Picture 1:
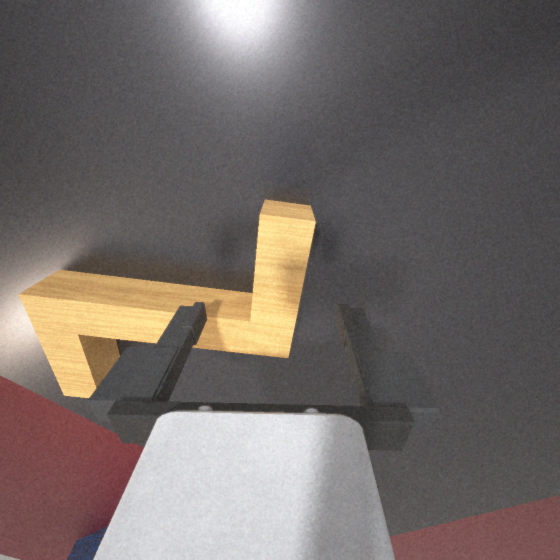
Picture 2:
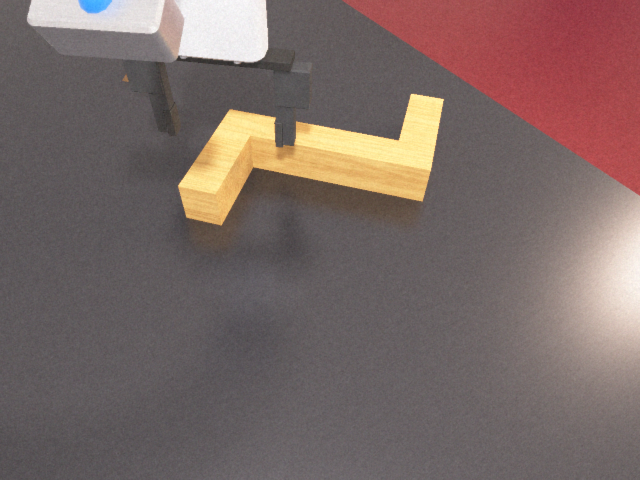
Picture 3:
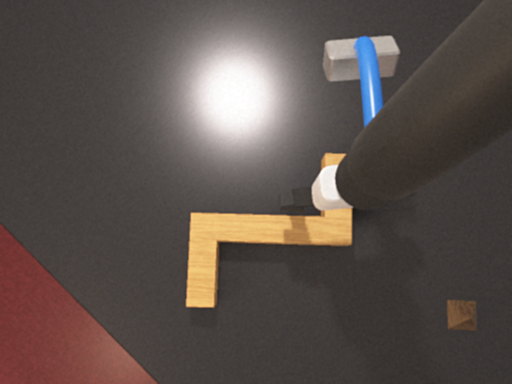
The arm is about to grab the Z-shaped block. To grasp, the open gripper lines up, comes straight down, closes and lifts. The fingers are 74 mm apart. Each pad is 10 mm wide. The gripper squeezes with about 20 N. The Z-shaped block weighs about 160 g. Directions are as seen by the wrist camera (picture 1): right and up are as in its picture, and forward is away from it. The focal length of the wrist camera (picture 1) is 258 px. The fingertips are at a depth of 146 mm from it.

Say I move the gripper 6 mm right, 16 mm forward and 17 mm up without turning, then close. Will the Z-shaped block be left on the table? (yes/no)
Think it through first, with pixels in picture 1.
Open fingertips: [222, 281] and [340, 282]
Their height above the table: 16 mm
Way in: clear.
The fingers overlap it by 15 mm from their tips.
Width at the pads: 28 mm
Once gripped, the pads press on it about 5° from head-on.
Weight: about 160 g
Center of mass: [171, 313], 77 mm horizontally from the middle of where it's gripped
The pads can hold that.
Answer: no
